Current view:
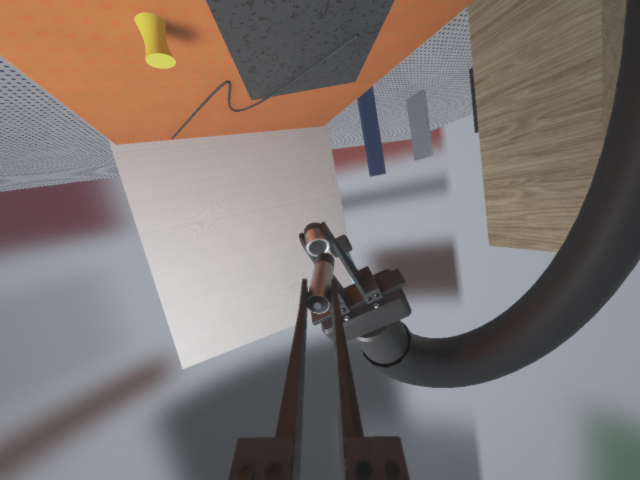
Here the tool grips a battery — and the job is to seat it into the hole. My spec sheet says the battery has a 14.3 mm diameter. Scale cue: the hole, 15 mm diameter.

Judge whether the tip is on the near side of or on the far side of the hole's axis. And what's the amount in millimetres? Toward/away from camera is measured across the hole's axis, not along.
Far side, 1 mm
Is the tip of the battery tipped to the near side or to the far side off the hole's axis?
Far side
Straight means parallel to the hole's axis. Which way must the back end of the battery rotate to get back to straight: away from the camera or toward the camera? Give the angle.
Away from the camera, 14°
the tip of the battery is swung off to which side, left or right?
right
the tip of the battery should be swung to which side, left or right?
left
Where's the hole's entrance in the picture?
(318, 248)
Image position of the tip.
(325, 260)
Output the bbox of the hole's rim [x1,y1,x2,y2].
[309, 240, 327, 255]
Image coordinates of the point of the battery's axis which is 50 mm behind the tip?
(317, 304)
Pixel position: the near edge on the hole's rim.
(316, 240)
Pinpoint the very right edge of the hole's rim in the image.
(327, 245)
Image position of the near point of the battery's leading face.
(323, 252)
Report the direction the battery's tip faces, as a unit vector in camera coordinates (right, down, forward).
[0.11, -0.45, 0.89]
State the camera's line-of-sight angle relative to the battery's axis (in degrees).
32°
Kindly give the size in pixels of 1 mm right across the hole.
1.2
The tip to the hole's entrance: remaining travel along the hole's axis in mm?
15 mm
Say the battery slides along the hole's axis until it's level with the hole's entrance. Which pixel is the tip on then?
(322, 247)
